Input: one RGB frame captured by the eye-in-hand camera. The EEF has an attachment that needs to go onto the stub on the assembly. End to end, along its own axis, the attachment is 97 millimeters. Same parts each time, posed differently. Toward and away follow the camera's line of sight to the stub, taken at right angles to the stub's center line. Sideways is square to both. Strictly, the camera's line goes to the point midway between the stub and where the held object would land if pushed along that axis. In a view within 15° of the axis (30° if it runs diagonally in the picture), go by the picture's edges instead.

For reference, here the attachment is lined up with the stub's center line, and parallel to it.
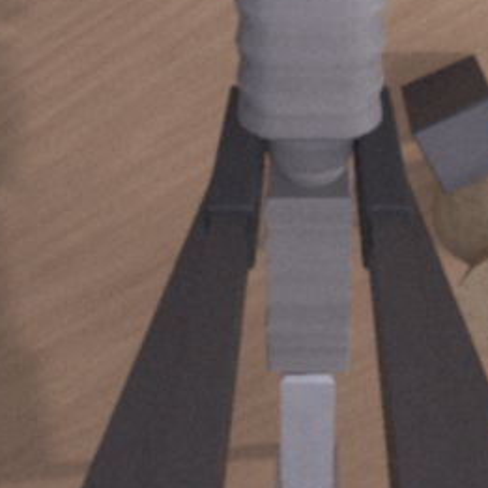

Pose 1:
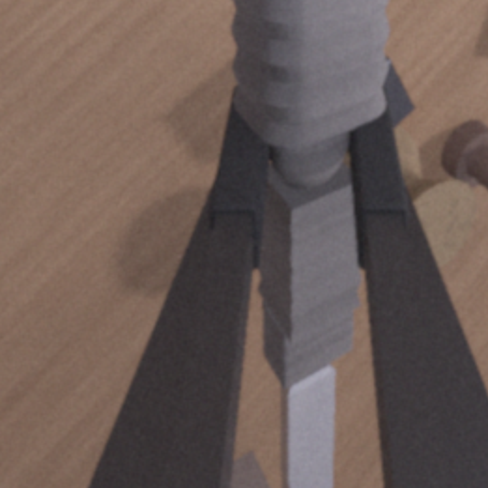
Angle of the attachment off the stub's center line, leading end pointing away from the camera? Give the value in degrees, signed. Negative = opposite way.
0
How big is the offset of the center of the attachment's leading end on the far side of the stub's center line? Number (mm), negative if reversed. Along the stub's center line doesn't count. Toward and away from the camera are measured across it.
0
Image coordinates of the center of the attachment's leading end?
(308, 351)

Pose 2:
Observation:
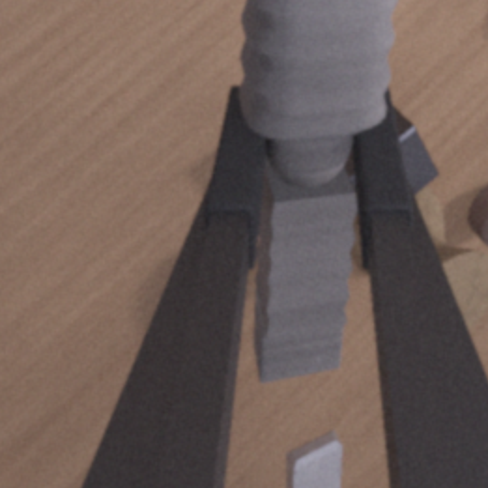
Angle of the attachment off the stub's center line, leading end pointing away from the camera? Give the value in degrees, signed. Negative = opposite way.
-1
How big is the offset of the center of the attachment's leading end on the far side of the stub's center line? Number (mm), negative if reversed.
3
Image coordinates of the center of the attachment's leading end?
(296, 356)

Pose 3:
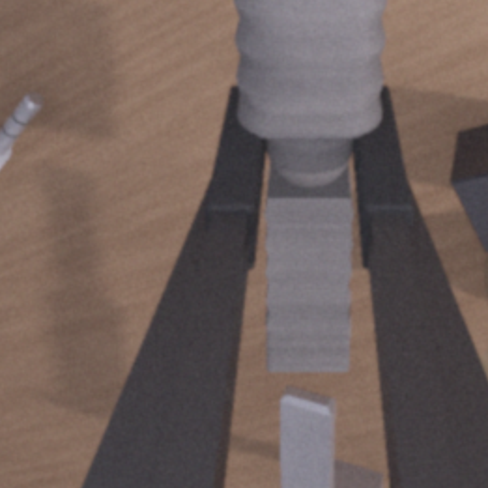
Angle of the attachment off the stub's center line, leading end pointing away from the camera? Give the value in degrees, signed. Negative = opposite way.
0
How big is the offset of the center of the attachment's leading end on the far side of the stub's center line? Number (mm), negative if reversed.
0
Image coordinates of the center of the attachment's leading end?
(308, 351)

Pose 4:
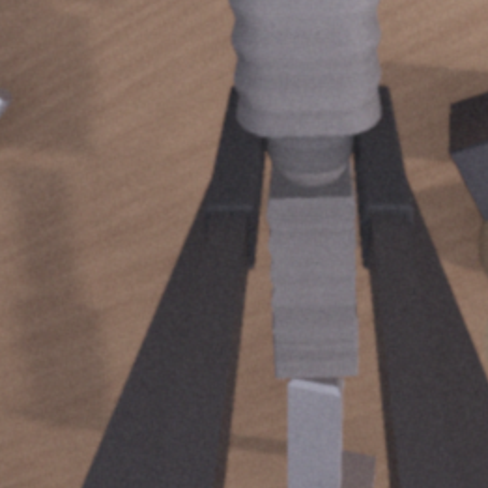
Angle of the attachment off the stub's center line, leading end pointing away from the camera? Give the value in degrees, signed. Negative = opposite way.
-1
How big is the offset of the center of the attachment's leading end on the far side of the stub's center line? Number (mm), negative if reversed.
0
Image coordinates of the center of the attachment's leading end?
(316, 357)

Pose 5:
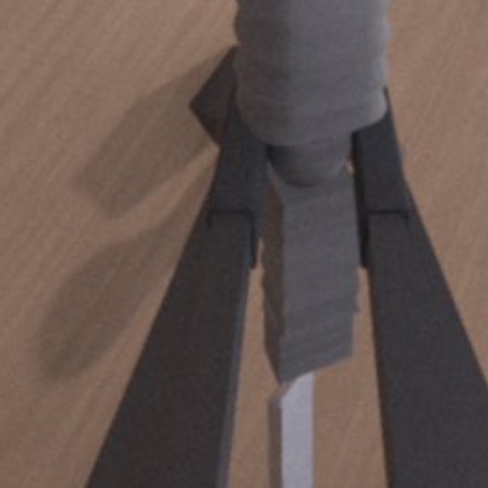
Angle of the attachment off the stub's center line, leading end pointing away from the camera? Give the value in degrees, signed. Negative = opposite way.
0
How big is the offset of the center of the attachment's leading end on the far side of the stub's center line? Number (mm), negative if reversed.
-3
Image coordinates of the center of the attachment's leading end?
(308, 351)

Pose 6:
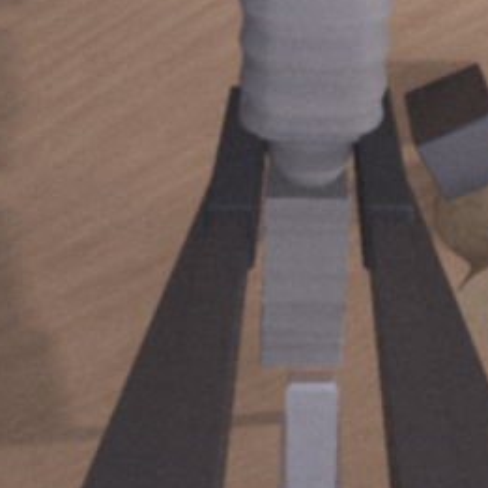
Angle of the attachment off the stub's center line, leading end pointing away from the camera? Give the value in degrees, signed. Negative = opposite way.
-4
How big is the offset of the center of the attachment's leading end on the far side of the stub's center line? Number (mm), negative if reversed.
-1
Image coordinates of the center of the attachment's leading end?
(300, 347)

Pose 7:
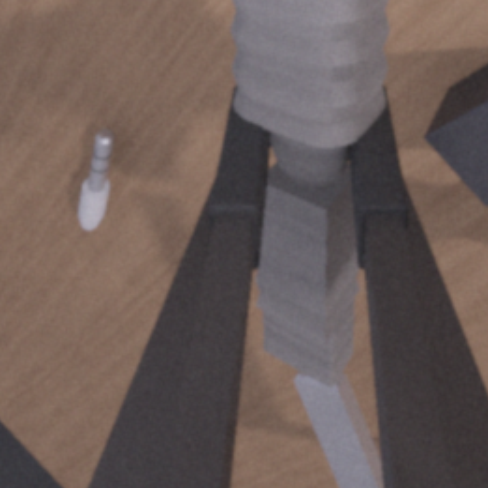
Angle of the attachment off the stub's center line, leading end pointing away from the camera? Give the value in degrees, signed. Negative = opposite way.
10
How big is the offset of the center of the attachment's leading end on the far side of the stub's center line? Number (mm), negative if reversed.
-2
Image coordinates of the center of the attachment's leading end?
(308, 351)
